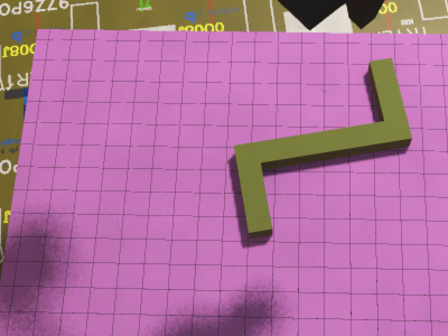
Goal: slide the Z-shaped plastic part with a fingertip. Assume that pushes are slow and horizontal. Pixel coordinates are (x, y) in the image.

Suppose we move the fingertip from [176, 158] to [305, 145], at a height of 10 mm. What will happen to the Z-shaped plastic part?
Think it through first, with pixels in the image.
In the image, it goes mostly right.
The center of mass is at [322, 145].
The push's line passes through the center of mass.
Pushing right, through the center of mass, slides it with almost no turn.
Answer: It slides along with almost no turn.
